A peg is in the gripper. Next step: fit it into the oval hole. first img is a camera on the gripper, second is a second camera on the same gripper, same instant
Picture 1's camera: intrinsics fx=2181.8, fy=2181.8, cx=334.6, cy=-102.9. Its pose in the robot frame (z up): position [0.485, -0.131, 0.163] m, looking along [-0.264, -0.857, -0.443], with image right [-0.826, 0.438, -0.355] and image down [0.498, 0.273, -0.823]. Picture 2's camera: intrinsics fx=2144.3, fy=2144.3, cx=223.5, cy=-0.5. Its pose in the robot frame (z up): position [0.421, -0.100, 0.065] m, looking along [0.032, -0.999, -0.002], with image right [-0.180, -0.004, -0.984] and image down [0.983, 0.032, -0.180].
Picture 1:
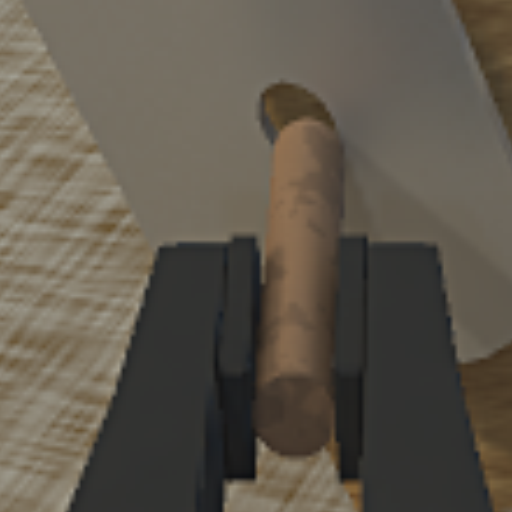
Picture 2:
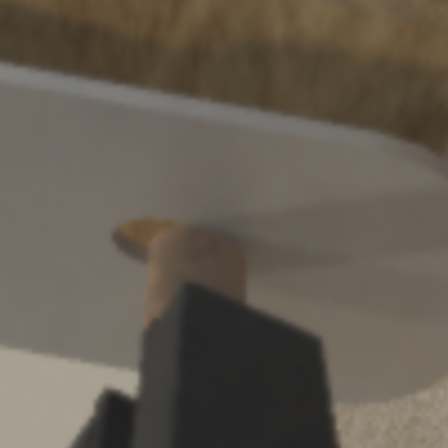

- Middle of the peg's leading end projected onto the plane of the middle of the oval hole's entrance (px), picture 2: (200, 250)

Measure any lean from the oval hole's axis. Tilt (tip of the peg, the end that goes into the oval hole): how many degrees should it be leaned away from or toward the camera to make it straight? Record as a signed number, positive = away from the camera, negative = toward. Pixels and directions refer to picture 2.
-11°

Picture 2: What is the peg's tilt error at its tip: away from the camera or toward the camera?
The tip is off by 11° away from the camera.
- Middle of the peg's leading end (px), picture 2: (198, 257)
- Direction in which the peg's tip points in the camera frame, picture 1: [0.03, -0.55, 0.84]
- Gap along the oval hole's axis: 0.08 cm
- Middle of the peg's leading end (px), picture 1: (309, 159)
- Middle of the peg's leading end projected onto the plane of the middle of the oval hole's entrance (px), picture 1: (311, 154)
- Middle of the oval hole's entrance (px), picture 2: (165, 244)
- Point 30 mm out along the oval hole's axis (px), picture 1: (198, 380)
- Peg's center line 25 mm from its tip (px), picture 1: (296, 374)

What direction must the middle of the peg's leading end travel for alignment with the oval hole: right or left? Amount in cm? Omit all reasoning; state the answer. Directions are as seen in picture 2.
Left, 0.31 cm

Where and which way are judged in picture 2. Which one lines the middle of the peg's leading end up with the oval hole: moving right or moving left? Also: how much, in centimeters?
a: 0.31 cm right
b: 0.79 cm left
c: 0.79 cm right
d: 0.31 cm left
d

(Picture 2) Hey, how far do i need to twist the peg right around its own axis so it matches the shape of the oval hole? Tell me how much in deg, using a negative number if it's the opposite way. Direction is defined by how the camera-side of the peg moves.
-20
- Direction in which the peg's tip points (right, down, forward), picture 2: [0.03, -0.55, 0.84]
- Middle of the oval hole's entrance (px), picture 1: (298, 125)

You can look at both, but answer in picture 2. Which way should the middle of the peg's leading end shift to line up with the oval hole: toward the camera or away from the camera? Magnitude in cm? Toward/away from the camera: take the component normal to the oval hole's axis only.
0.00 cm
